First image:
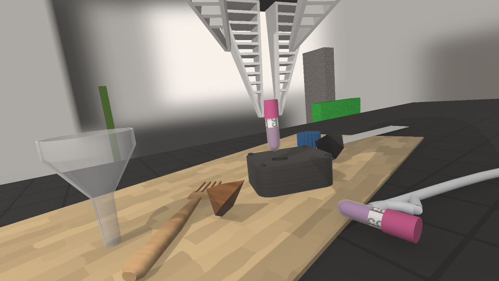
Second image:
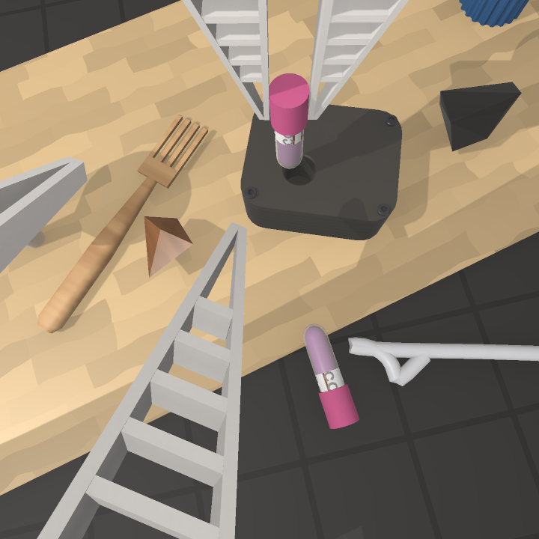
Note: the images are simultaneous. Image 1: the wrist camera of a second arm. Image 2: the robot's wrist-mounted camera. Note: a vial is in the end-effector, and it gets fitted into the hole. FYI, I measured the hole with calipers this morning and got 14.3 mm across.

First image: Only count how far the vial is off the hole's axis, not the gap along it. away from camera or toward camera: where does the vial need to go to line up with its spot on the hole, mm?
away from camera, 2.8 mm
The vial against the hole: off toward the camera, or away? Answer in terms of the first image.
toward the camera
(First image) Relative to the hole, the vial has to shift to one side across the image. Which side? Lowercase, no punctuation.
right
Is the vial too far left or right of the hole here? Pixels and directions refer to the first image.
left
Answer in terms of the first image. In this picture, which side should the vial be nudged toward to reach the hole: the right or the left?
It should be nudged toward the right.
